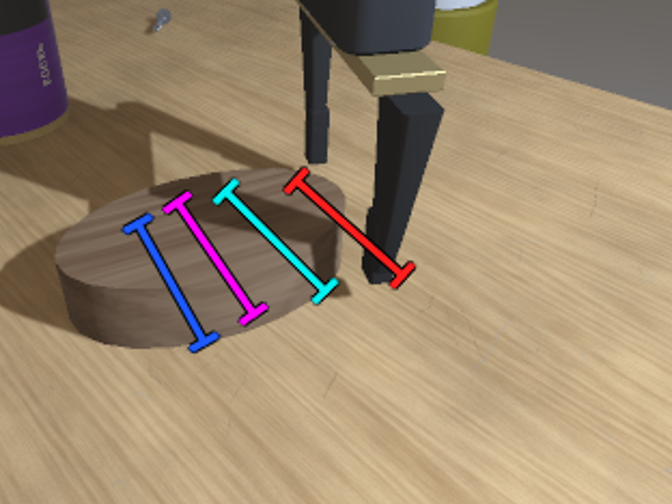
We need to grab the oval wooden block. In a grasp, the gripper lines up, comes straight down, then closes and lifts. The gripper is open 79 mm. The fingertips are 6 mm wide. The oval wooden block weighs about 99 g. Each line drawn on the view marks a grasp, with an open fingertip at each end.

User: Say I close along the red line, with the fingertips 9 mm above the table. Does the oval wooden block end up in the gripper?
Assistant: No.
